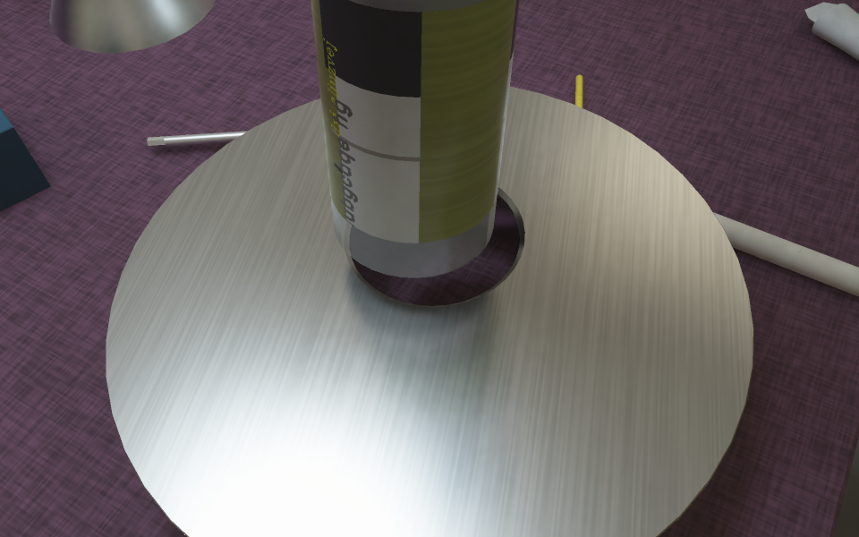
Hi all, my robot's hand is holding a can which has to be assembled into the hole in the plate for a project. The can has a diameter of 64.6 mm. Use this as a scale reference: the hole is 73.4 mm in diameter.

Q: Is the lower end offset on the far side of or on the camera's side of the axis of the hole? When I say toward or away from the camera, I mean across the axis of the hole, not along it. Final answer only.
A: Camera's side
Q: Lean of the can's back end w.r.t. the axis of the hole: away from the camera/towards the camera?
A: Away
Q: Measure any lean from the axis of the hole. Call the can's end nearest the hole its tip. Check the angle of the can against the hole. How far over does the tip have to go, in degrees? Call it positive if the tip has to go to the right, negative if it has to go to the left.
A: +4°
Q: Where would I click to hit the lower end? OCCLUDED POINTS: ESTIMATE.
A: (413, 222)
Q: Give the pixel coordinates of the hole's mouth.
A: (434, 232)
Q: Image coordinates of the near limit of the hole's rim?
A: (440, 303)
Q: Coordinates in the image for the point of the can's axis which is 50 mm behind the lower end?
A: (414, 120)
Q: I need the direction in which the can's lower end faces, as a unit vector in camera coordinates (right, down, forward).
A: [-0.02, 0.68, 0.74]
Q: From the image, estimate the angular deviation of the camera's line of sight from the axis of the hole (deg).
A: 40 degrees
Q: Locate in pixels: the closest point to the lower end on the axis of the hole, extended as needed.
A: (432, 207)
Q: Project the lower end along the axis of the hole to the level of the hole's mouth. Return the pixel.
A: (415, 247)
